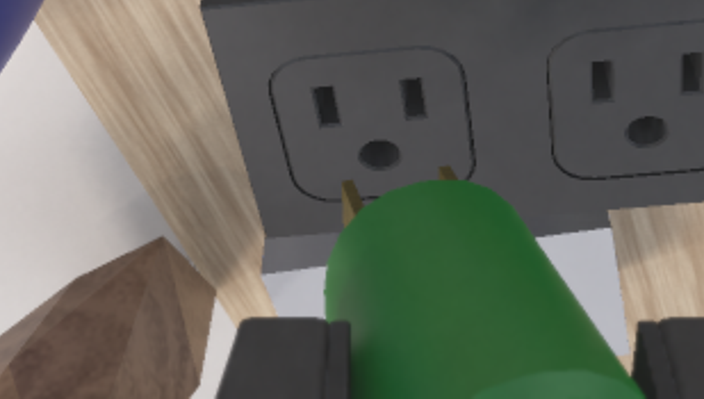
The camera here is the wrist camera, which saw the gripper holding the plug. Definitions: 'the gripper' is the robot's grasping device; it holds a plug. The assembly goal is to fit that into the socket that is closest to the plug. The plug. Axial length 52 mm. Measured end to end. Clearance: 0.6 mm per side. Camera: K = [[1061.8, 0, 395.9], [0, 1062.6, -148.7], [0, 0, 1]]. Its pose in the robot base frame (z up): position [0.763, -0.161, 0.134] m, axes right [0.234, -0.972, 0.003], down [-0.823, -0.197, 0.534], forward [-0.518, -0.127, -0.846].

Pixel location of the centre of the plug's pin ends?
x=397, y=231

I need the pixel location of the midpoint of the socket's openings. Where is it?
x=374, y=128

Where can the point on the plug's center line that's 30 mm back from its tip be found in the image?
x=465, y=379

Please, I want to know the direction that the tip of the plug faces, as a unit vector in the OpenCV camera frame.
[-0.23, -0.16, 0.96]

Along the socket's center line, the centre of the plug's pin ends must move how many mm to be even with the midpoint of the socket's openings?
20 mm

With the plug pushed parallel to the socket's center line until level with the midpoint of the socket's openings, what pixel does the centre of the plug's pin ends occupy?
x=397, y=114

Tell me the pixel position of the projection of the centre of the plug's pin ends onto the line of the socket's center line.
x=372, y=245

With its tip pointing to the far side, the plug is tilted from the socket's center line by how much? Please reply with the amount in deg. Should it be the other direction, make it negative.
23

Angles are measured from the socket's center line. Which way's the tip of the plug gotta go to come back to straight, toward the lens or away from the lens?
Toward

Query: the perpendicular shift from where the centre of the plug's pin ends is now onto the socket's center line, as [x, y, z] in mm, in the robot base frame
[-3.6, 2.5, 0.0]

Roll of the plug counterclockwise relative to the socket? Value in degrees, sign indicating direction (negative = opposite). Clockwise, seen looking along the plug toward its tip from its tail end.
-7

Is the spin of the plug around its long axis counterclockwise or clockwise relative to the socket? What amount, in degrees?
clockwise, 7°

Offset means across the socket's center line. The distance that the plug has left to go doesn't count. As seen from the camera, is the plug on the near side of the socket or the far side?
near

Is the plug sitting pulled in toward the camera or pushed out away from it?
Pulled in toward the camera, 3 mm.

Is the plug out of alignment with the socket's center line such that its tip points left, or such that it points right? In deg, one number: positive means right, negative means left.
-13

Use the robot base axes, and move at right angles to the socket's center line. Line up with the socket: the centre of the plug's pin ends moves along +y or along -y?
+y

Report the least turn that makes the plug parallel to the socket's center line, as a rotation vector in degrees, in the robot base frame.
[-8, -25, 0]
